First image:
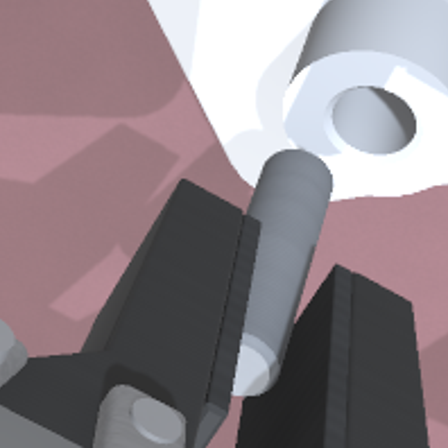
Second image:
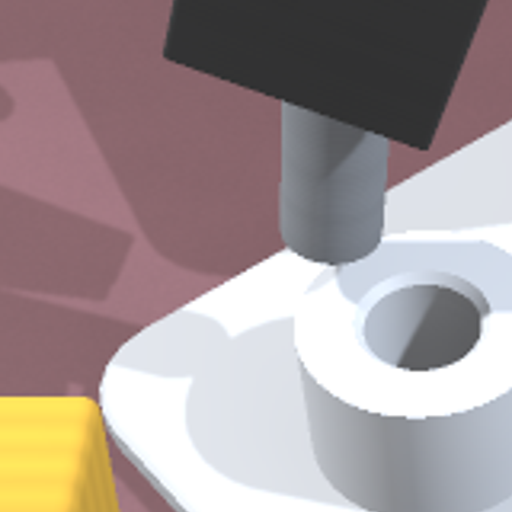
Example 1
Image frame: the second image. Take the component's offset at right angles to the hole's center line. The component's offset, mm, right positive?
-7.7 mm
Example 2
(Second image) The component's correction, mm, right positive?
7.7 mm
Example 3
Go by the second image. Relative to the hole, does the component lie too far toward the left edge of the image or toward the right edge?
It lies too far toward the left edge.
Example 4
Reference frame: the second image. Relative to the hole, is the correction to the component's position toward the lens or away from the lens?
Toward the lens
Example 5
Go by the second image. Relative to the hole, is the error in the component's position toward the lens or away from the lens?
Away from the lens
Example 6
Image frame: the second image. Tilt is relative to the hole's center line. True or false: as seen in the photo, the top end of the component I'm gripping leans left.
False
